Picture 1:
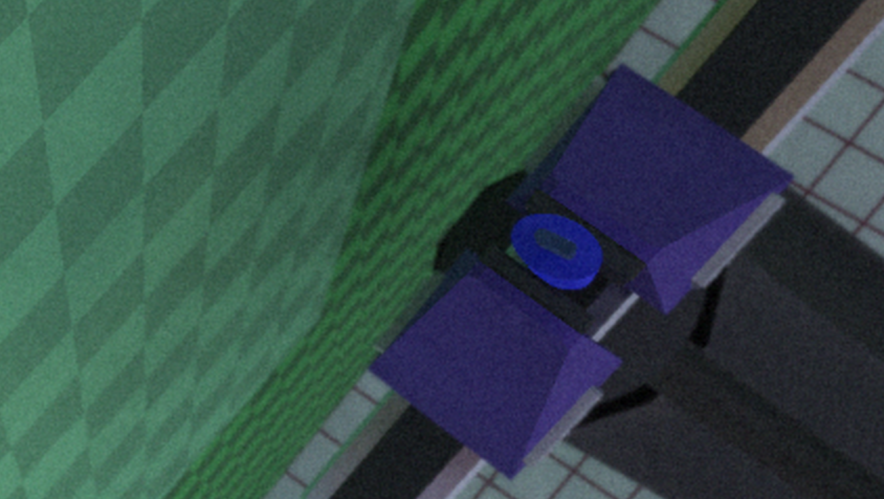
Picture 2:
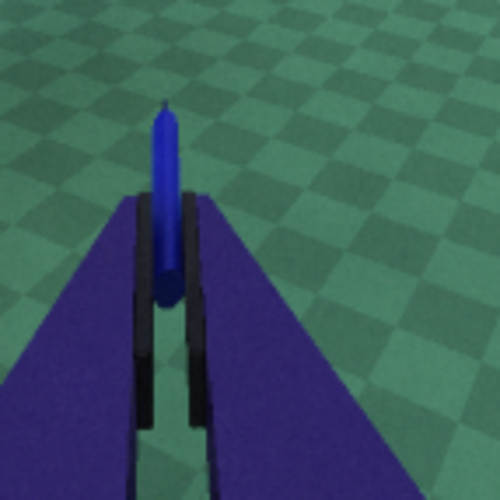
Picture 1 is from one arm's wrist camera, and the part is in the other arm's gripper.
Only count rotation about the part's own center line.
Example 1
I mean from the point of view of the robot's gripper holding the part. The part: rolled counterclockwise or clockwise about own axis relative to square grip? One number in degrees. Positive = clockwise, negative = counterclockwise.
8
